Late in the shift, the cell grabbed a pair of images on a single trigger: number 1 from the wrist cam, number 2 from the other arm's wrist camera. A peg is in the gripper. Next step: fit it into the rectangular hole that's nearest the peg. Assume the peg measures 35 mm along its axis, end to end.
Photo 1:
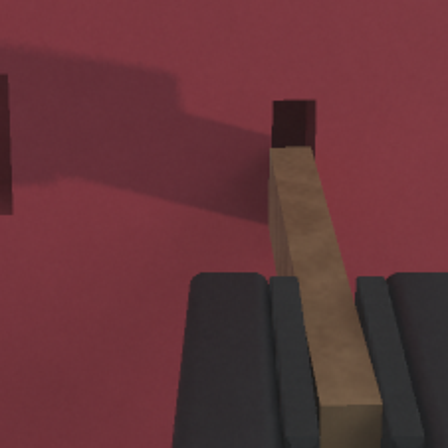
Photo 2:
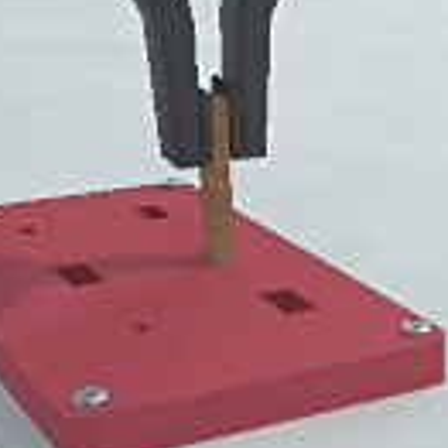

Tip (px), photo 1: [289, 187]
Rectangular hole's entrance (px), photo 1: [293, 141]
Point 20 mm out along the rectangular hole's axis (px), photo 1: [324, 258]
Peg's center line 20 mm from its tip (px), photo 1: [318, 318]
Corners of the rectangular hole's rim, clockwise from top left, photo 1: [272, 100], [316, 99], [314, 182], [271, 183]
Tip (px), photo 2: [220, 257]
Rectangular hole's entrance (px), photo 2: [213, 252]
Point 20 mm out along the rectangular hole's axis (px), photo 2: [207, 161]
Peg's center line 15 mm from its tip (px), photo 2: [215, 188]
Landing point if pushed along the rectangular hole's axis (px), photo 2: [220, 258]
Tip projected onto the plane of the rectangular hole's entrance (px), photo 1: [289, 185]
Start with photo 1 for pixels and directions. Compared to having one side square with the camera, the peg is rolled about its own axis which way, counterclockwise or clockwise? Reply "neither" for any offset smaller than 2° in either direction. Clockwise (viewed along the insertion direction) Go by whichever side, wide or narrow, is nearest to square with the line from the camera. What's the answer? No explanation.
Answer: Clockwise
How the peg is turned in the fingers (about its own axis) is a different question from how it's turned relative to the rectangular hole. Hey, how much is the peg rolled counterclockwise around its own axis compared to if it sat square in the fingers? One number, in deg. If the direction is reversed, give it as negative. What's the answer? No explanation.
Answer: 0
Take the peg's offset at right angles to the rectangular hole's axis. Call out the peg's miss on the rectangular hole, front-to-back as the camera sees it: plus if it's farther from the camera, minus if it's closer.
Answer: +4 mm
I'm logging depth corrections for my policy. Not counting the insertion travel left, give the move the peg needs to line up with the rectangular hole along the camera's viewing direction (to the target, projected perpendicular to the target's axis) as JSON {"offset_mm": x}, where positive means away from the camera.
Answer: {"offset_mm": -4}
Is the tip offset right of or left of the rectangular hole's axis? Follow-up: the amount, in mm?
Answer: 1 mm left
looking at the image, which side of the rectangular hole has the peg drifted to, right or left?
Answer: left
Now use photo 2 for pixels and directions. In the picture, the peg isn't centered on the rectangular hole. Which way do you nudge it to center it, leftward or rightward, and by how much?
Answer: Leftward, 1 mm
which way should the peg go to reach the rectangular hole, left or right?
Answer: left
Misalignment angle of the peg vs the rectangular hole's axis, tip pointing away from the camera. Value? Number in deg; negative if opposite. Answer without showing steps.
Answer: +1
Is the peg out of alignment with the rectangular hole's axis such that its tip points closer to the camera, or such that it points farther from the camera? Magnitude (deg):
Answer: 1° farther
